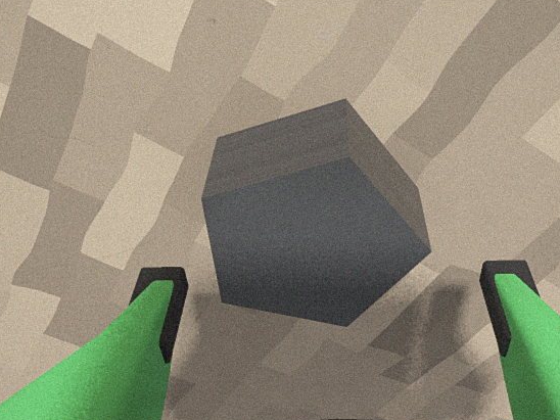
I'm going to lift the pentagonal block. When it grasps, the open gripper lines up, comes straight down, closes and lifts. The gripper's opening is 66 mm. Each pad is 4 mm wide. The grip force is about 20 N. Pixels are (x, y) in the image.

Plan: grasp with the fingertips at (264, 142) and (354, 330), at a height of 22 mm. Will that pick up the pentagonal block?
Yes
